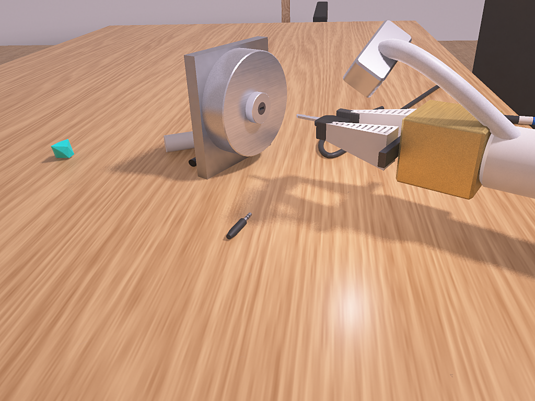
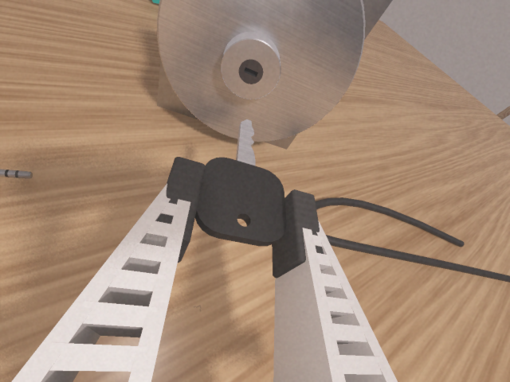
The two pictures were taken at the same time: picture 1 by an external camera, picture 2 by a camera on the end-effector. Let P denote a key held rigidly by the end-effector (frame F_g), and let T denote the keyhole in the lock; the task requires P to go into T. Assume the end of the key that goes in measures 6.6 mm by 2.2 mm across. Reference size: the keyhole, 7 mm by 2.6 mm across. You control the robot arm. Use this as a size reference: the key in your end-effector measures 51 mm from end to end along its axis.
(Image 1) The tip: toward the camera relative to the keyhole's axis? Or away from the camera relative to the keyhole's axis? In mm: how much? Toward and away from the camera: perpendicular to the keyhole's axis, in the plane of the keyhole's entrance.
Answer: 0.0 mm
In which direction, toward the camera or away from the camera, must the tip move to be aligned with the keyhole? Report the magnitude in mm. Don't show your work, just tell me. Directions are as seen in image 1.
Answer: 0.0 mm
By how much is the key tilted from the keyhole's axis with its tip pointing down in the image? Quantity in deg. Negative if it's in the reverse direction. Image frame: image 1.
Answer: -0.1
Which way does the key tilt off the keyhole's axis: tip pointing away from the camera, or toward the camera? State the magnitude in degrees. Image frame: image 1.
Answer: 0.1° away
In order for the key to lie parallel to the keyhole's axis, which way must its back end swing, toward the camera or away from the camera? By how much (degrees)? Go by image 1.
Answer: 0.1° away
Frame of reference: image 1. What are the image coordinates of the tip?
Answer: [296, 115]
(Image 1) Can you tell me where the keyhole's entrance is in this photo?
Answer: [261, 108]
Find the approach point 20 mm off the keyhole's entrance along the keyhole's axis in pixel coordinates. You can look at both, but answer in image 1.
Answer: [278, 111]
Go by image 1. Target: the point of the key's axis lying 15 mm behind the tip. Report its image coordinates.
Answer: [310, 118]
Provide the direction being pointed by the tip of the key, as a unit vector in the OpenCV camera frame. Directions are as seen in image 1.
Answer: [-0.80, -0.26, 0.54]
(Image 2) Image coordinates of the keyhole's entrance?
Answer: [250, 72]
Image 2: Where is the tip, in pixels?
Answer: [248, 122]
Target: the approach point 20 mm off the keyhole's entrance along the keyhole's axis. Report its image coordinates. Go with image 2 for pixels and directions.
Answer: [249, 93]
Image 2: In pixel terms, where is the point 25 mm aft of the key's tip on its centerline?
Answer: [245, 167]
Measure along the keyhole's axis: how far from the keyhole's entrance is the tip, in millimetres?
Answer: 41.7 mm
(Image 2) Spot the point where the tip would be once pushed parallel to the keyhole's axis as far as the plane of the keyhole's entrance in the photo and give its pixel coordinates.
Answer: [251, 72]
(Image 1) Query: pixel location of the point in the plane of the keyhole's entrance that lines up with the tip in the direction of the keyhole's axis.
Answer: [261, 108]
